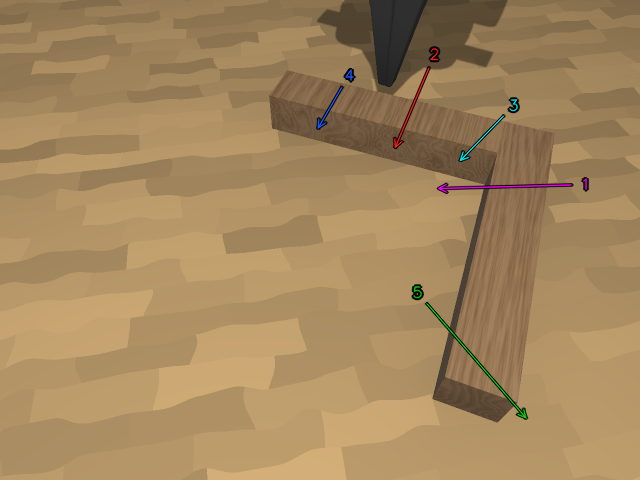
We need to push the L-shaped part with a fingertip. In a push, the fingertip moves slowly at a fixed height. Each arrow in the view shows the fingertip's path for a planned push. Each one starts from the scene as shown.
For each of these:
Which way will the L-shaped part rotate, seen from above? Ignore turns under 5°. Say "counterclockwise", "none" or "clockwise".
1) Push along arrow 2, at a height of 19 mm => counterclockwise
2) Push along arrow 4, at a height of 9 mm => counterclockwise
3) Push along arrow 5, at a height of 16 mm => counterclockwise
